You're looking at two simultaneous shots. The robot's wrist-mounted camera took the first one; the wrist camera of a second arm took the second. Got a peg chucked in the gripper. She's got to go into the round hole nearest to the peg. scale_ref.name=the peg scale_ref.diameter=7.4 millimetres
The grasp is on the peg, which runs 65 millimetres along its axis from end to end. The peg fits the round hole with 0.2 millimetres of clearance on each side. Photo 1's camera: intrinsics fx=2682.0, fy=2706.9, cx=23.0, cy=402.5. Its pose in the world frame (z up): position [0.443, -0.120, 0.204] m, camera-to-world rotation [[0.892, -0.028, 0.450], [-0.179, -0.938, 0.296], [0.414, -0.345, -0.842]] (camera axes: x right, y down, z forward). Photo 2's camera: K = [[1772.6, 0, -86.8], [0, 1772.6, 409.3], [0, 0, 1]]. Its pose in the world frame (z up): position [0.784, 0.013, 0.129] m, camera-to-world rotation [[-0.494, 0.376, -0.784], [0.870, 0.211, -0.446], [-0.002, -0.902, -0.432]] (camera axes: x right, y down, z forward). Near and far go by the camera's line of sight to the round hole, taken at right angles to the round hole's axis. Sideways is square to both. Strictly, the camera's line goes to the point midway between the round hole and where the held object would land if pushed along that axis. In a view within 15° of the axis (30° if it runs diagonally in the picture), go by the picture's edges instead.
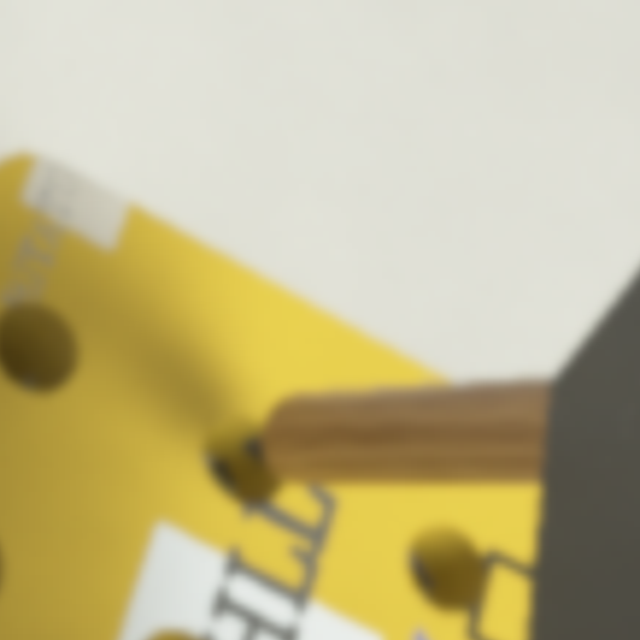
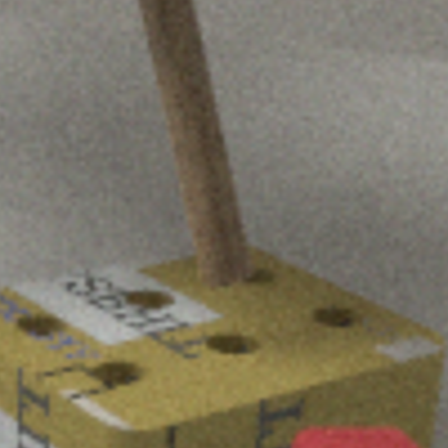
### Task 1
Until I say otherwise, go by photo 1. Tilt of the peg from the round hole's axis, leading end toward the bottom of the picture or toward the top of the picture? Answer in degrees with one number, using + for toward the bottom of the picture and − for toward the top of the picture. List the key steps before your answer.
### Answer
Leading end at (300, 439)
20 mm back along its center line: (442, 434)
If it were straight, that would be at (440, 345)
The difference has a component of 75.1 px toward the bottom of the picture
At about 14.14 px/mm, that's 75.1 / 14.14 = 5.3 mm
Its rear end leans asin(5.3 / 20) = 15° that way, so its leading end points toward the top of the picture
Final answer: -15
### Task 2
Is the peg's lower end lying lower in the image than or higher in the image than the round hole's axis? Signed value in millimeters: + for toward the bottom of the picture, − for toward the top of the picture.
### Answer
1.0
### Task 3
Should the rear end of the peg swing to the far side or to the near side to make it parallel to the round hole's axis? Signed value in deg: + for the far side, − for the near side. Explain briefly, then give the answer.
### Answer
Leading end at (300, 439)
20 mm back along its center line: (442, 434)
If it were straight, that would be at (440, 345)
The difference has a component of 38.8 px to the near side
At about 10.87 px/mm, that's 38.8 / 10.87 = 3.6 mm
Its rear end leans asin(3.6 / 20) = 10° that way, so its leading end points to the far side
Final answer: 10
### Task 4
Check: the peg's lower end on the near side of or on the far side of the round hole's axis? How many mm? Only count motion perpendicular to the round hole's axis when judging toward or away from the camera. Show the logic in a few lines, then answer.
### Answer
Photo 1: leading end at (300, 439), round hole at (245, 460)
Photo 2: leading end at (228, 281), round hole at (232, 344)
Let g be the gap along the axis, d the offset away from photo 1's camera, and s the offset downward in photo 1
s ≈ 1.0 mm
In photo 1 it looks 4.5 mm out along the axis: 0.58 g + 0.81 d = 4.5
In photo 2 it looks 8.9 mm out along the axis: 0.92 g - 0.39 d - 0.05 s = 8.9
Solving: g = 9.3 mm, d = -1.1 mm
Final answer: Near side, 1.1 mm
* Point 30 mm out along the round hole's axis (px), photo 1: (448, 322)
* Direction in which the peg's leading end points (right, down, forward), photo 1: [-0.41, 0.03, 0.91]
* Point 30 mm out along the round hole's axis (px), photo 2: (248, 143)
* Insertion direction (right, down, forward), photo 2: [0.00, 0.90, 0.43]
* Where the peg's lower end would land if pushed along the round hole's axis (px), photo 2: (224, 340)
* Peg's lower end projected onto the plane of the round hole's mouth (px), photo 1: (243, 477)
